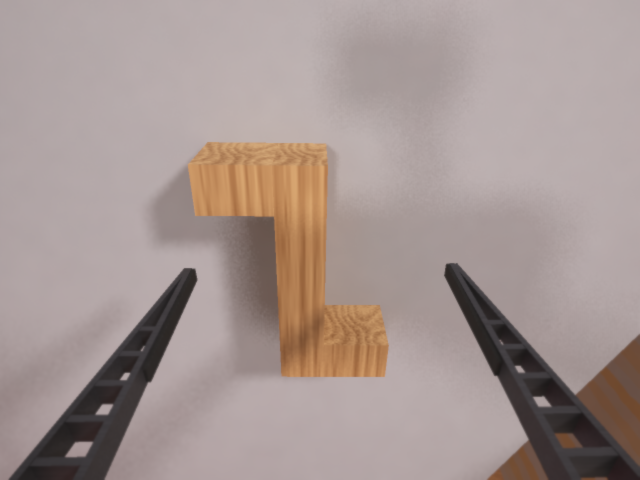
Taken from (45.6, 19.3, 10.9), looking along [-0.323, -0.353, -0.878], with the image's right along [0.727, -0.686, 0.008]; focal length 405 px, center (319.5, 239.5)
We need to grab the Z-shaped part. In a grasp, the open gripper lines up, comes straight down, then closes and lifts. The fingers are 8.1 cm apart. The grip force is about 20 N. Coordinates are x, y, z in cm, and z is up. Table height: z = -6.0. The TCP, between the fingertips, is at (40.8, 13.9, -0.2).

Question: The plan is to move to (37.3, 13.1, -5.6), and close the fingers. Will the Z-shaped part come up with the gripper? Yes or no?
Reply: Yes

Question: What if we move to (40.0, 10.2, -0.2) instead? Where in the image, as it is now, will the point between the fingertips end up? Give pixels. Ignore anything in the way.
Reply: (375, 347)

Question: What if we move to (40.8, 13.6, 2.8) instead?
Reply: (329, 341)

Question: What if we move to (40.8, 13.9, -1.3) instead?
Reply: (320, 255)

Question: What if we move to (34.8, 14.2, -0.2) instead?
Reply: (200, 360)

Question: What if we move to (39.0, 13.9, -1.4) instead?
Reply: (285, 282)

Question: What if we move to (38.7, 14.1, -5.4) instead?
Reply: (284, 232)

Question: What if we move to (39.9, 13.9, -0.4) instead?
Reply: (302, 283)
